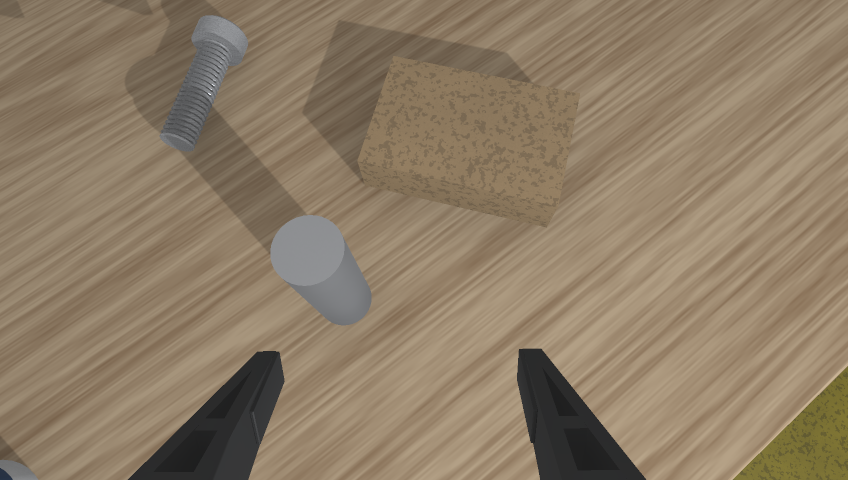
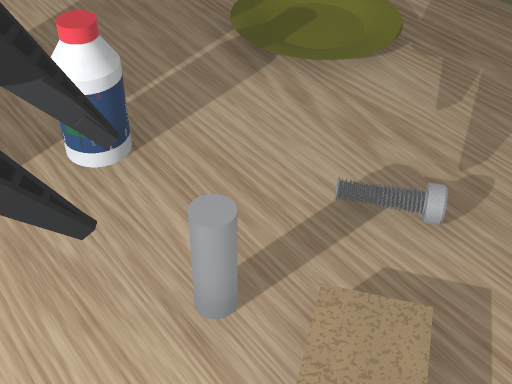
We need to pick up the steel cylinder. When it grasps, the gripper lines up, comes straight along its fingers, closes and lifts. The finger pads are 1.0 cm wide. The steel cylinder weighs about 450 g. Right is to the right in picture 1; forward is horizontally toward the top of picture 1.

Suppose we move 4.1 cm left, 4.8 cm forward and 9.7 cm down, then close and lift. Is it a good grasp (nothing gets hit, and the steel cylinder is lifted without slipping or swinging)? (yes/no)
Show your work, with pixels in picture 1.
Open fingertips: (264, 282) and (392, 281)
Their height above the table: 4.5 cm
Way in: clear.
The fingers overlap it by 2.2 cm from their tips.
Width at the pads: 2.8 cm
Once gripped, the pads press on it head-on.
Weight: about 450 g
Center of mass: (329, 278)
The pads can hold that.
Answer: yes
